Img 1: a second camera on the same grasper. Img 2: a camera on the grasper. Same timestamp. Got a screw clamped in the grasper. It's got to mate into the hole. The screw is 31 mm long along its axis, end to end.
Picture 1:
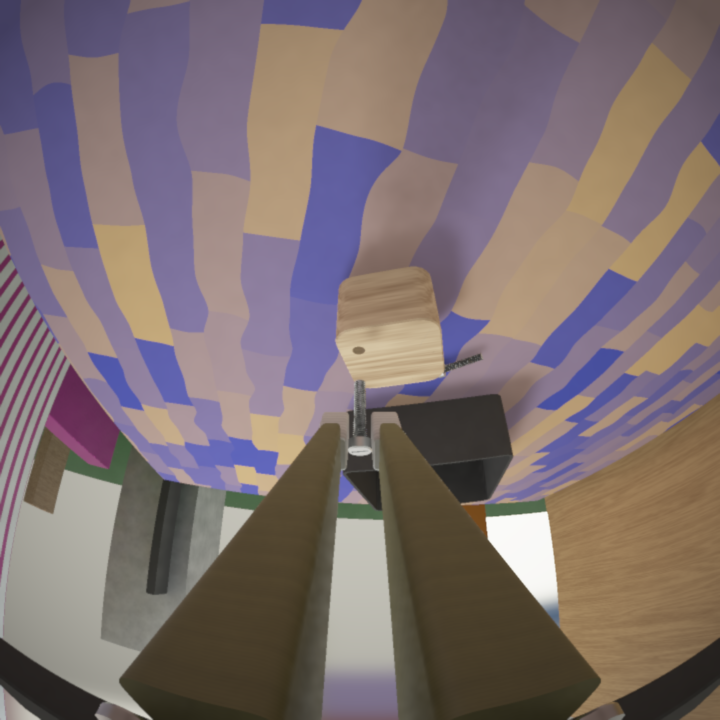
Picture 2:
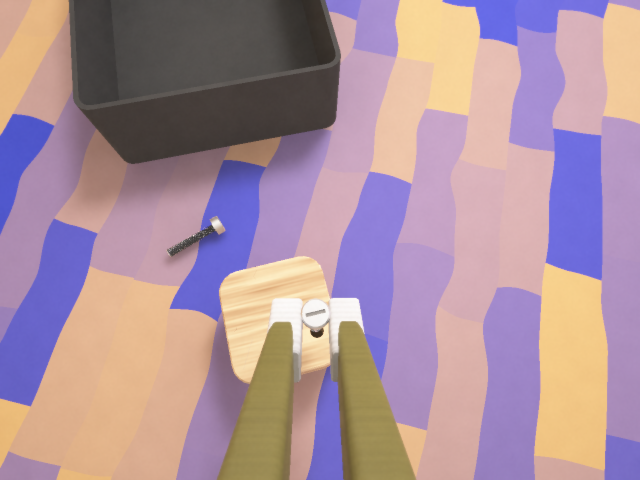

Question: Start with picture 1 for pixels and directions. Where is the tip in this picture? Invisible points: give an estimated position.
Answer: (359, 382)
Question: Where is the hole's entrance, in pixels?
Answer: (358, 350)
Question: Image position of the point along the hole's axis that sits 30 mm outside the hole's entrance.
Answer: (358, 409)
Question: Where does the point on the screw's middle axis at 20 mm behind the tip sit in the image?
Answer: (359, 424)
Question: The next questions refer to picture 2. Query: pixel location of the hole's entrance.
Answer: (316, 330)
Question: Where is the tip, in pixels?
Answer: (315, 325)
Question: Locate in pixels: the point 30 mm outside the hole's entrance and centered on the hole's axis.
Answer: (317, 321)
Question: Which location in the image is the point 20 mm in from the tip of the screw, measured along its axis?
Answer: (315, 318)
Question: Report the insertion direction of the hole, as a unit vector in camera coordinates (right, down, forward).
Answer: [-0.01, 0.32, 0.95]
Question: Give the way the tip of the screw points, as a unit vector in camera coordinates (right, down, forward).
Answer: [-0.01, 0.32, 0.95]
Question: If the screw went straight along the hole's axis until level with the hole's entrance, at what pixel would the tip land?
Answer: (315, 330)
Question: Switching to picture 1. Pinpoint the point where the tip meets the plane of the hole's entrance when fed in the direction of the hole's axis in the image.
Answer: (359, 350)
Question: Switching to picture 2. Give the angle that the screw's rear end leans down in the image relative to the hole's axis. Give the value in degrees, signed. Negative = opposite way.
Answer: 0
